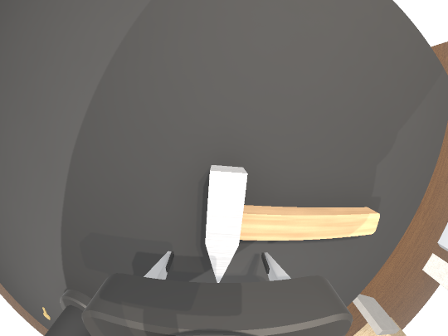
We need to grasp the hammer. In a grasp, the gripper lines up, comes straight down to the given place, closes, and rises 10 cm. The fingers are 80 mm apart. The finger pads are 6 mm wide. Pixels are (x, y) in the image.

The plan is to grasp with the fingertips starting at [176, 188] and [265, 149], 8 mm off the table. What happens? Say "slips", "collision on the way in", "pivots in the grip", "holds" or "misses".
slips
